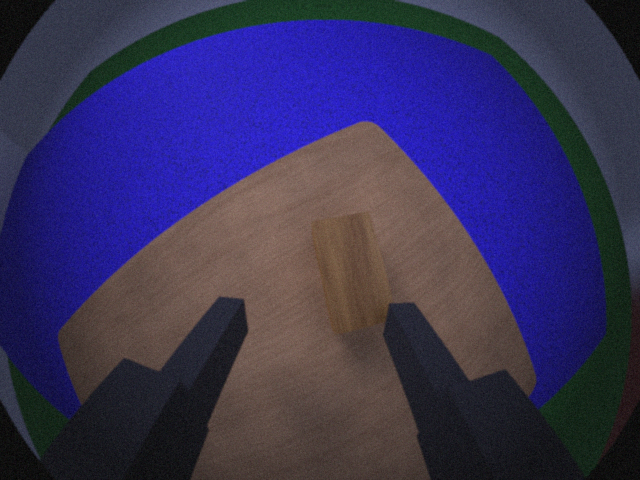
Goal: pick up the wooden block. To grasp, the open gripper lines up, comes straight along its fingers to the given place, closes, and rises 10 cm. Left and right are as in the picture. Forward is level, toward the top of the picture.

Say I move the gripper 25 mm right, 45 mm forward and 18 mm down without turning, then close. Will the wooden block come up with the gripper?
Yes

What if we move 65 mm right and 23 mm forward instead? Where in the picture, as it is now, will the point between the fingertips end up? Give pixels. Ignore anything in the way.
(435, 268)

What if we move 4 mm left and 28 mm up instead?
(304, 324)

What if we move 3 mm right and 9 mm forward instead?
(322, 300)

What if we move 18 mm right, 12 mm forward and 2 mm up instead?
(352, 294)
